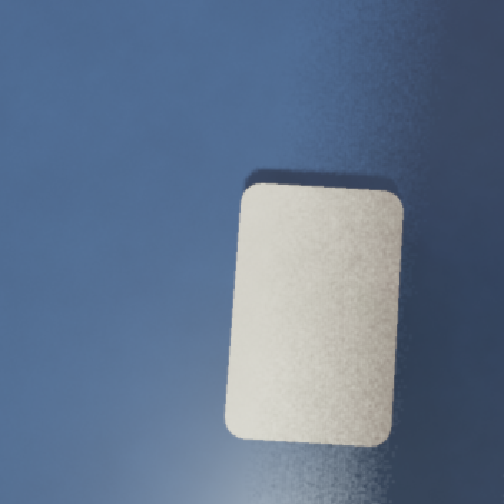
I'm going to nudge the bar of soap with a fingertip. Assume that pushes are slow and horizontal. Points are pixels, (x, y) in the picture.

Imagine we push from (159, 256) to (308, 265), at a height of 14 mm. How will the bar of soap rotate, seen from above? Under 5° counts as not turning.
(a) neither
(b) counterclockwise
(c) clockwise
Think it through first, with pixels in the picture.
In the picture, it goes mostly right.
The center of mass is at (316, 313).
The push's line passes above the center of mass.
Pushing right, above the center of mass, turns it clockwise.
Answer: c
